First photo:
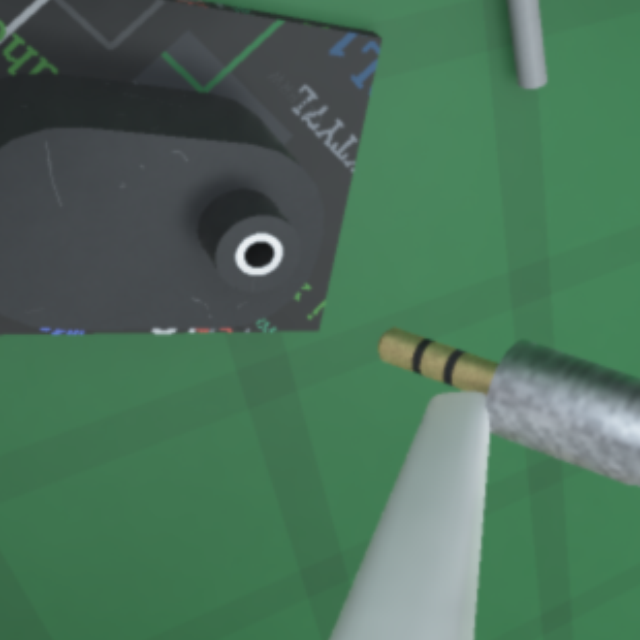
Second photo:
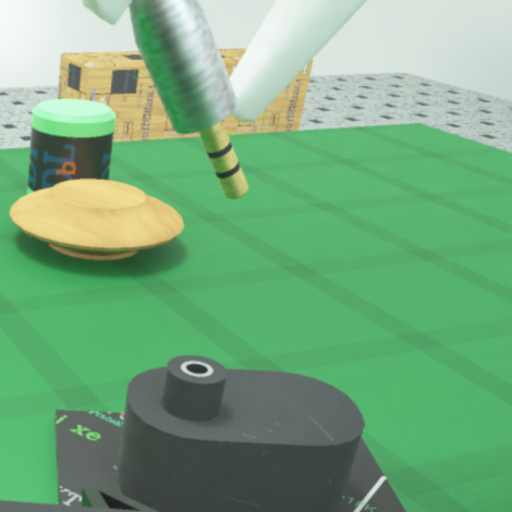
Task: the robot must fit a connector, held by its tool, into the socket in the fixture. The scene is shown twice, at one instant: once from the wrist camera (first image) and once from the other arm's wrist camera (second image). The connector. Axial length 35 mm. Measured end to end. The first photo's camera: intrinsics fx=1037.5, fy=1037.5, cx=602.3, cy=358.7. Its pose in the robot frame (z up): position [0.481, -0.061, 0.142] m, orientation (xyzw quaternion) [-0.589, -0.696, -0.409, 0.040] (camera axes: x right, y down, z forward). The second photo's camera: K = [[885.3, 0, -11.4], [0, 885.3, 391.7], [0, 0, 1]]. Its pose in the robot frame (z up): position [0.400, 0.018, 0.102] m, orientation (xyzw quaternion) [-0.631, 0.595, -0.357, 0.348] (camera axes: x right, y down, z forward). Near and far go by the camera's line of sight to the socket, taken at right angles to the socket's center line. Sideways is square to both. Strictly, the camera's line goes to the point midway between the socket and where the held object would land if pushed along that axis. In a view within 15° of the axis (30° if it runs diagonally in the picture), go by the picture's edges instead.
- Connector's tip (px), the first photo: (385, 342)
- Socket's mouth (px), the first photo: (259, 254)
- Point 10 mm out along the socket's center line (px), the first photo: (286, 293)
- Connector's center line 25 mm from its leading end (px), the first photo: (616, 424)
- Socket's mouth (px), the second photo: (196, 368)
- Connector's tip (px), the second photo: (237, 194)
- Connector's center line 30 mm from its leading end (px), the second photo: (161, 8)
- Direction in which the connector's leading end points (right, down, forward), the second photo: [0.48, 0.68, 0.55]
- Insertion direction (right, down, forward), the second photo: [-0.04, 0.86, 0.50]
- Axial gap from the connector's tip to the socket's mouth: 33.7 mm
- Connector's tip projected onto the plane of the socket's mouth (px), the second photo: (202, 390)
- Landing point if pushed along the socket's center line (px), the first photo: (272, 197)
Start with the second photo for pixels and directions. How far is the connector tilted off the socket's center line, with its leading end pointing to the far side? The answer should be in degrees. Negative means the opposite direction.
18
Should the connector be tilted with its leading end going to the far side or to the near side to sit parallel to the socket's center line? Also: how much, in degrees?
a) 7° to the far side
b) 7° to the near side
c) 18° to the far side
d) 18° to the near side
d
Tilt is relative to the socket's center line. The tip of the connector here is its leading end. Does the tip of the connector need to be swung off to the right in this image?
No.
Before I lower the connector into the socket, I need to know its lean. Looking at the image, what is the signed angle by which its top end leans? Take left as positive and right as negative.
27°
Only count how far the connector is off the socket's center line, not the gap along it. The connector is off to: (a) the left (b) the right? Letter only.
b
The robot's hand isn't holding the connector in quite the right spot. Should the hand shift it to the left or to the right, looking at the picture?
It should shift it to the left.
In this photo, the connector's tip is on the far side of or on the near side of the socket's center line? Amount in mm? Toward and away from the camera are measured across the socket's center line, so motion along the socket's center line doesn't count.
Near side, 7.4 mm
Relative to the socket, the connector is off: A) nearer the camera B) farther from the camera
A
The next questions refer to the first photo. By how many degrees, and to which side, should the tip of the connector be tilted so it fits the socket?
29° to the right
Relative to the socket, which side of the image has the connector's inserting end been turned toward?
Left
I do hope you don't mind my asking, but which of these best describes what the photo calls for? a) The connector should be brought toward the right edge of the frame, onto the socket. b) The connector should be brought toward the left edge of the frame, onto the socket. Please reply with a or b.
b
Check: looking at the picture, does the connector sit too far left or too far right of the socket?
Too far right
